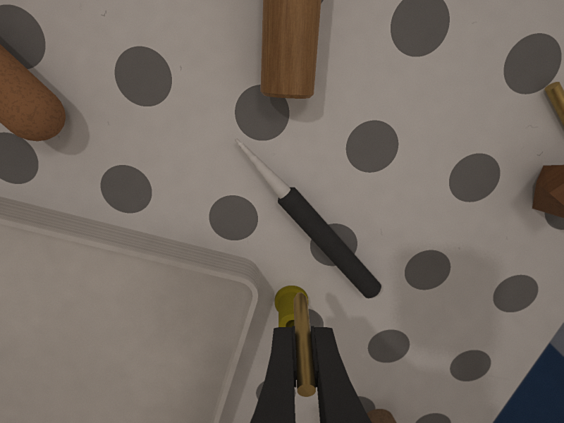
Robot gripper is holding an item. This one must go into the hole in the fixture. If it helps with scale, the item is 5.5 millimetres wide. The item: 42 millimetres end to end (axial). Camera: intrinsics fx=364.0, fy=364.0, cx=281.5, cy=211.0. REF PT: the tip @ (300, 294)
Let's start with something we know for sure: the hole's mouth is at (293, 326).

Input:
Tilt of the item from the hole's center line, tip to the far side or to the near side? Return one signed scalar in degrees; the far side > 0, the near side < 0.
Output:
-6
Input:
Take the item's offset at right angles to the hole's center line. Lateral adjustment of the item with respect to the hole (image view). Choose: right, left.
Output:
Left
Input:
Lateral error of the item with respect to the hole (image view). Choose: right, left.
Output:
Right
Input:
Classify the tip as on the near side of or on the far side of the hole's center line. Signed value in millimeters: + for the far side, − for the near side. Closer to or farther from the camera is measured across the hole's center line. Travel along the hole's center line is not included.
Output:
-30.5
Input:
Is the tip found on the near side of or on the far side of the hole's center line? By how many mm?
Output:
30.5 mm to the near side
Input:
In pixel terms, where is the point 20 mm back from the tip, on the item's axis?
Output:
(302, 333)
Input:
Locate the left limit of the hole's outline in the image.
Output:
(285, 327)
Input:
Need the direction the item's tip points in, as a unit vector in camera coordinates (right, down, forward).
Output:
[0.00, -0.46, 0.89]
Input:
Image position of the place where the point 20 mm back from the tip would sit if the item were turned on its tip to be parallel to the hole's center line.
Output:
(303, 328)
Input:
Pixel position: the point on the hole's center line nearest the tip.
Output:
(294, 356)
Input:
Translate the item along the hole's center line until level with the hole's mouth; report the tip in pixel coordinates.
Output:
(297, 270)
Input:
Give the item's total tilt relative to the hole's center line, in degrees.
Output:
6
